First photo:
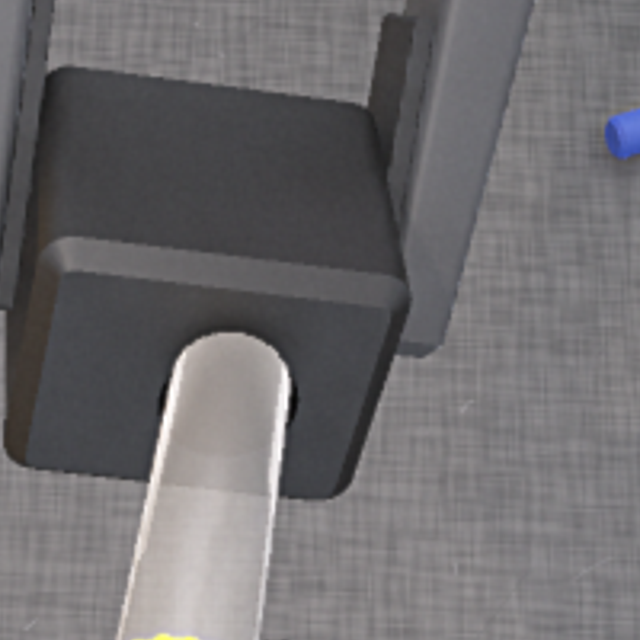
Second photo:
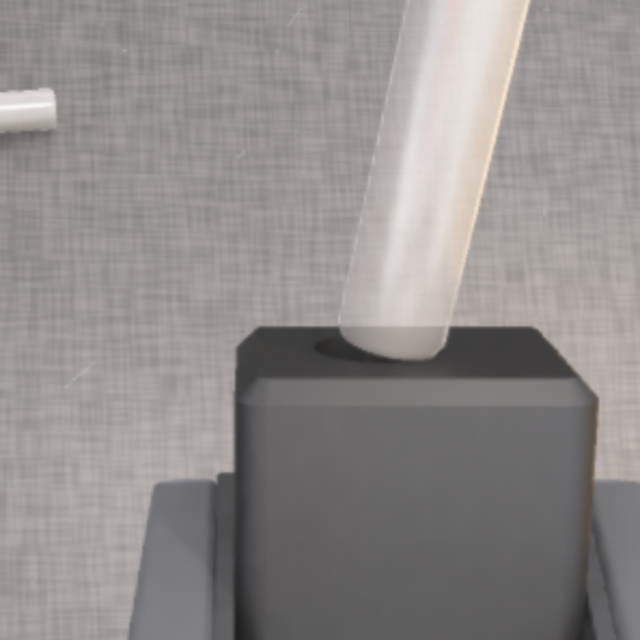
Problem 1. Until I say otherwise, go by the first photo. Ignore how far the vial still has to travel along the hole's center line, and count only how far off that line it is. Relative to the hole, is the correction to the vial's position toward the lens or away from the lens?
Away from the lens
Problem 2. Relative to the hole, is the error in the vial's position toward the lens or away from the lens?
Toward the lens
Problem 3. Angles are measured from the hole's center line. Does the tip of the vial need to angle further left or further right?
Further left
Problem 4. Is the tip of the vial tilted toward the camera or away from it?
away
